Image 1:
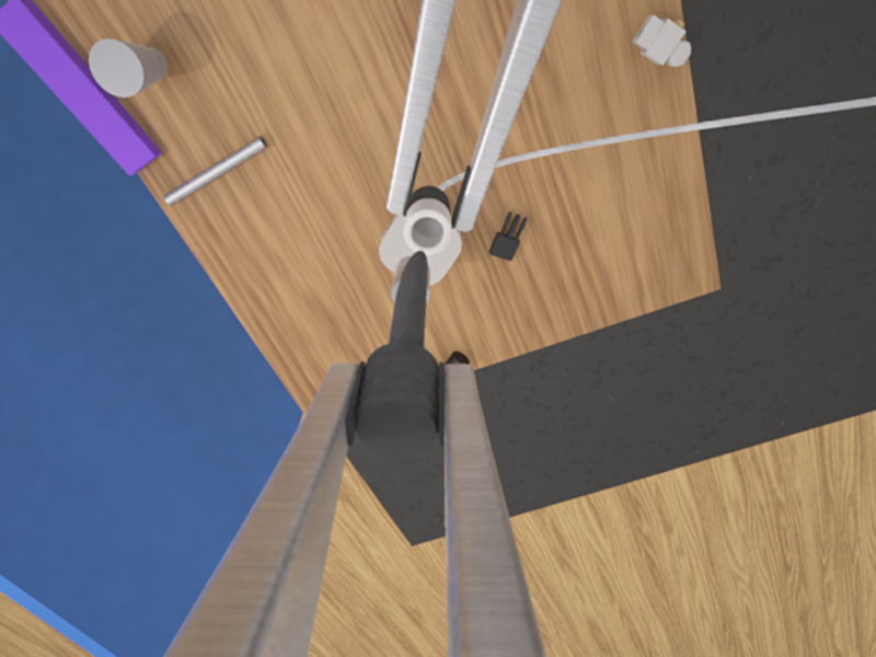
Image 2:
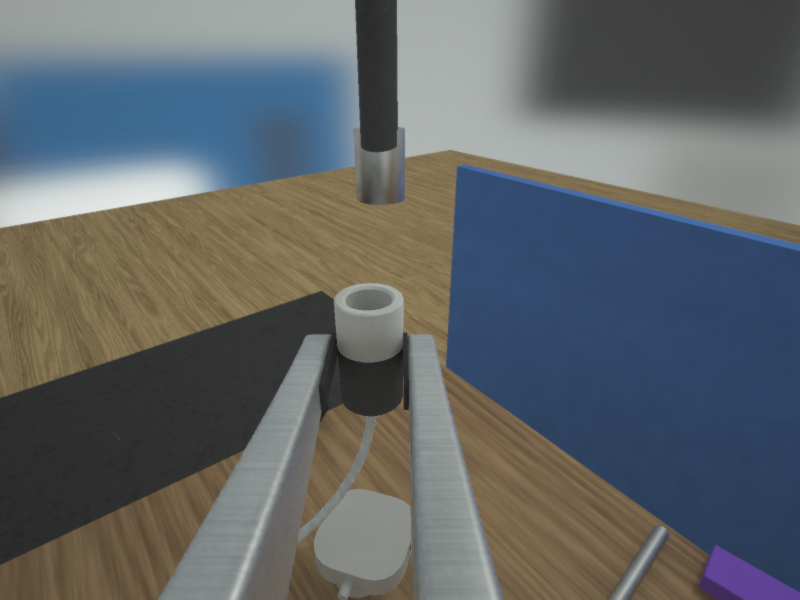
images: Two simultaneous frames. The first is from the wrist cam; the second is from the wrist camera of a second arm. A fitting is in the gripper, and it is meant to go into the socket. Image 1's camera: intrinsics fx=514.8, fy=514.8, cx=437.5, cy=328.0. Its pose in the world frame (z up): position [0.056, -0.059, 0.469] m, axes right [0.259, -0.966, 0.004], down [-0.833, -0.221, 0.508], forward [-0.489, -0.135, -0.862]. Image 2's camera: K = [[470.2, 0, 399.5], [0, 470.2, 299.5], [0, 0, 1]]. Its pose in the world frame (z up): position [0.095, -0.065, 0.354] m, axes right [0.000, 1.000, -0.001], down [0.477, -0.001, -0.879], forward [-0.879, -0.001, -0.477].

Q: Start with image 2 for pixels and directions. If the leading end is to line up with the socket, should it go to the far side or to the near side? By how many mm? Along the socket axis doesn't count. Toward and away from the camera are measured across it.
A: 4 mm to the near side
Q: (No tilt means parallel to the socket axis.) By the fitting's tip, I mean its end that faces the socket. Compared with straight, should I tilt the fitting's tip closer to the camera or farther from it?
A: Farther from the camera.
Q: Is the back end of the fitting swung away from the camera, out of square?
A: Yes
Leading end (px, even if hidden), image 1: (412, 270)
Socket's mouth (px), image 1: (427, 233)
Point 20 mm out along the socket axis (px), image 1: (426, 256)
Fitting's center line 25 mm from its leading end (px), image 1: (408, 313)
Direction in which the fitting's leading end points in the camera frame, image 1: [0.01, -0.56, 0.83]
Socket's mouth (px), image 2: (368, 297)
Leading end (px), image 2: (380, 199)
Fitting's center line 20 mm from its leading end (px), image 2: (378, 102)
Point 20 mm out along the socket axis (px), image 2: (365, 216)
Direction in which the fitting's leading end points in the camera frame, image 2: [0.01, 0.90, 0.43]
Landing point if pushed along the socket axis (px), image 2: (382, 288)
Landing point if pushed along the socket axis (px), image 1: (415, 243)
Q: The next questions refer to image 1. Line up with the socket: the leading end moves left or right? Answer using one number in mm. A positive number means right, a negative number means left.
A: 4
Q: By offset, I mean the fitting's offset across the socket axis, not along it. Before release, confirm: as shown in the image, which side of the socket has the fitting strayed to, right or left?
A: Left
